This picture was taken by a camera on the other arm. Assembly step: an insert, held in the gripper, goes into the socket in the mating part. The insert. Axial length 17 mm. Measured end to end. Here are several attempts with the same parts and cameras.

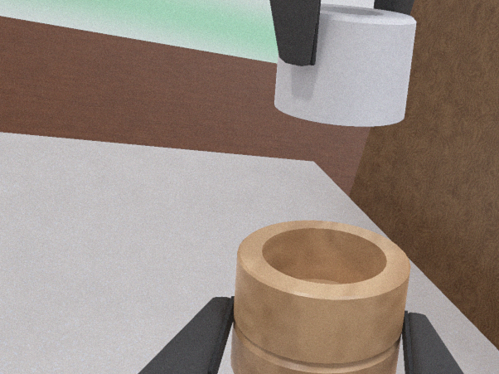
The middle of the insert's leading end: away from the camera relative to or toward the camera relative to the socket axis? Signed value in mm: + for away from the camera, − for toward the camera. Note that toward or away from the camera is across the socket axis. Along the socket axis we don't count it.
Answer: 0
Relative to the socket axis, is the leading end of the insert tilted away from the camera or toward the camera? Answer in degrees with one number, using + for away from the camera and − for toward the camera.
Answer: 0
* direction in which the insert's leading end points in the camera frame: [-0.10, 0.96, 0.26]

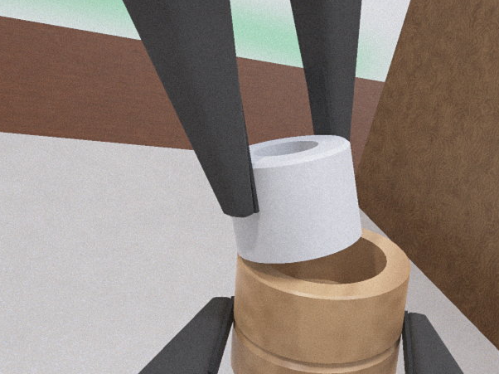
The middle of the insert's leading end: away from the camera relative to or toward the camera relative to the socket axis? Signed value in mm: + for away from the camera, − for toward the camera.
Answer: -2
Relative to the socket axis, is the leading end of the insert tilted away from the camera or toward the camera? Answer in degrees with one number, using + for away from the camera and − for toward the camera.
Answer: -5
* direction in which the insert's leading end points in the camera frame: [0.13, 0.98, 0.17]

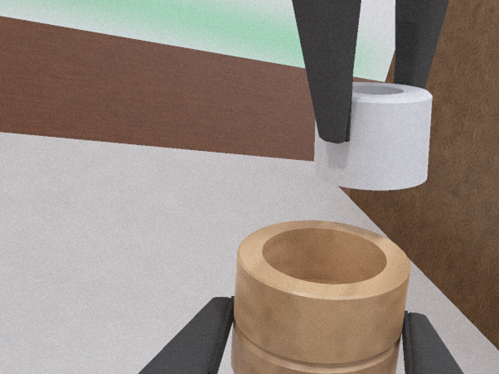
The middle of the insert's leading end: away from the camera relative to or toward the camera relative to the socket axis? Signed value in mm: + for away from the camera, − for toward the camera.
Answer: 14
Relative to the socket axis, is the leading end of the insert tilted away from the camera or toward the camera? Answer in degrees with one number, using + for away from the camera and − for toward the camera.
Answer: -3
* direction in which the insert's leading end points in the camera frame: [-0.03, 0.98, 0.21]

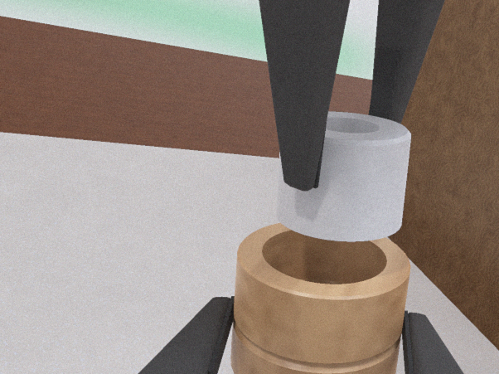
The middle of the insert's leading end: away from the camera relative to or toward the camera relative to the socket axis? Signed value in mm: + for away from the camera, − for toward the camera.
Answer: -1
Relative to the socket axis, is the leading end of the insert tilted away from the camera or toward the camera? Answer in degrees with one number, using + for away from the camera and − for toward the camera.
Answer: -2
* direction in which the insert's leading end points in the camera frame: [-0.08, 0.97, 0.24]

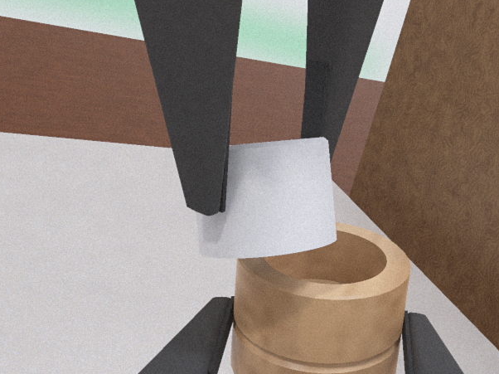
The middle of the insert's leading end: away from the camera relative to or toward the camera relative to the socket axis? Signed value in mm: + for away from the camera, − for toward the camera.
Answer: -11
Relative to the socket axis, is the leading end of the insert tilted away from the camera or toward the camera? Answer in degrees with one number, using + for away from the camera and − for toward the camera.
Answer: -16
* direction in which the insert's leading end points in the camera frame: [0.09, 1.00, 0.00]

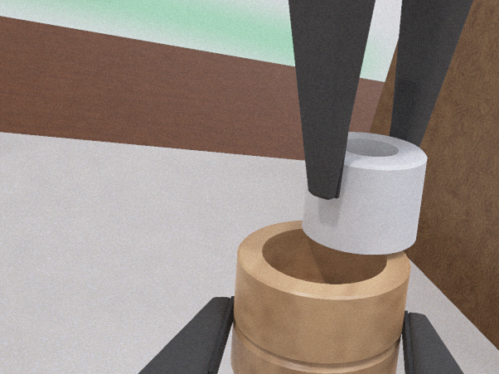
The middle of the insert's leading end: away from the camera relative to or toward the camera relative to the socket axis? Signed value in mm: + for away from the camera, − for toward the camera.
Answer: 9
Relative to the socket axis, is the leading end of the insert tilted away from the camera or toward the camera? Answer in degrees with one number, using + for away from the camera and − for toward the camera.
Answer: 0
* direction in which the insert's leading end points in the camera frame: [-0.10, 0.96, 0.26]

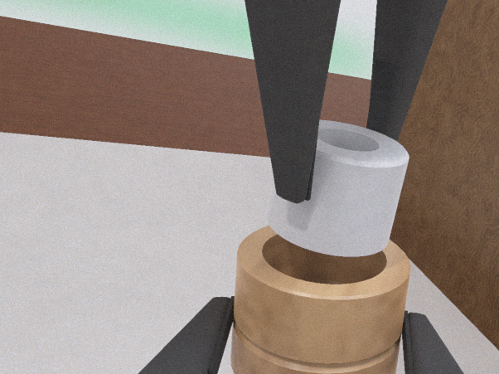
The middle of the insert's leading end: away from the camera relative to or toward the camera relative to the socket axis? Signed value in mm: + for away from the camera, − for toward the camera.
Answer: 0
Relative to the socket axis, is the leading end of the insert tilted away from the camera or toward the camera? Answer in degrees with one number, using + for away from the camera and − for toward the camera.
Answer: 1
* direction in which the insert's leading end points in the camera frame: [-0.20, 0.94, 0.28]

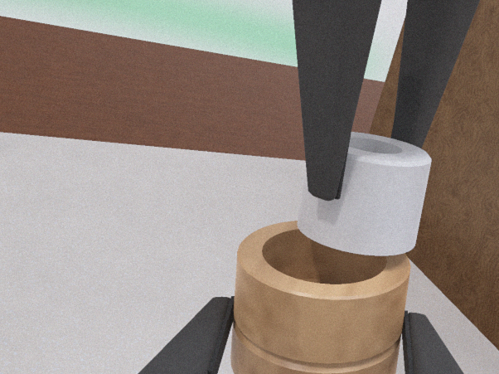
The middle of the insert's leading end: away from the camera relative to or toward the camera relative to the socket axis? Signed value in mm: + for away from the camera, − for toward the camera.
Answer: 4
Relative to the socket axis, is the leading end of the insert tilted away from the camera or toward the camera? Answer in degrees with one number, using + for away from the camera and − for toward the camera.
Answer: -4
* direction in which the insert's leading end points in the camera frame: [-0.16, 0.97, 0.20]
